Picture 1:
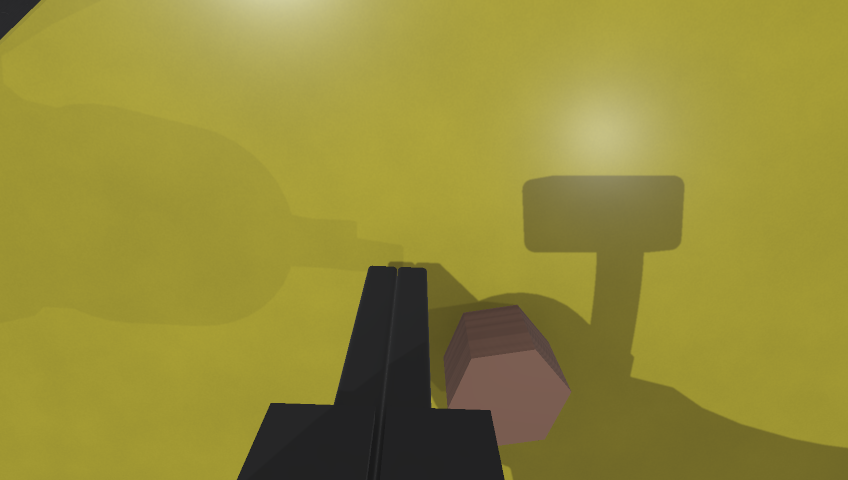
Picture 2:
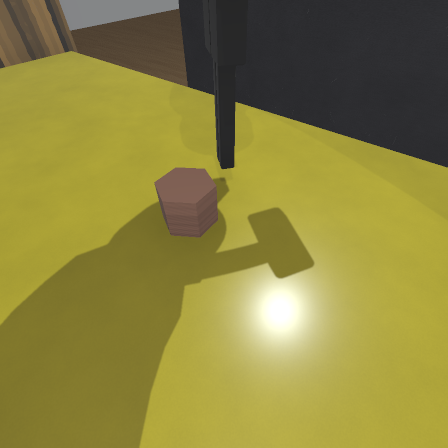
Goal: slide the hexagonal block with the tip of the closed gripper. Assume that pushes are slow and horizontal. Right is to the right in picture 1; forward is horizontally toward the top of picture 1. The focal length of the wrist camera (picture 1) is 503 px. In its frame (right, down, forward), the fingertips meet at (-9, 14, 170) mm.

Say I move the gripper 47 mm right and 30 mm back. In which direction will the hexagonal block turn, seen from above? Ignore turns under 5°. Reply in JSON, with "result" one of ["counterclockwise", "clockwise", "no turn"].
{"result": "clockwise"}

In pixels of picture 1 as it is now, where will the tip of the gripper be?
(528, 357)
